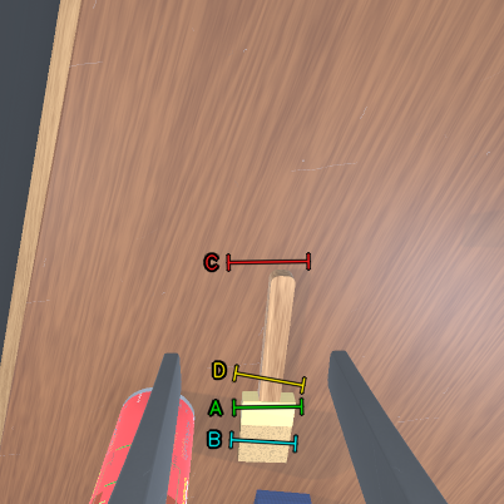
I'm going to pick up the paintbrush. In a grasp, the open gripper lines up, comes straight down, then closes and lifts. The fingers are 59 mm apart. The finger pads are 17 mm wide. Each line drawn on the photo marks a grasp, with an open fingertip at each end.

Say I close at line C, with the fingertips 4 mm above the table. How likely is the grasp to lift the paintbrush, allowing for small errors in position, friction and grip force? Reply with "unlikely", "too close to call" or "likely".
unlikely
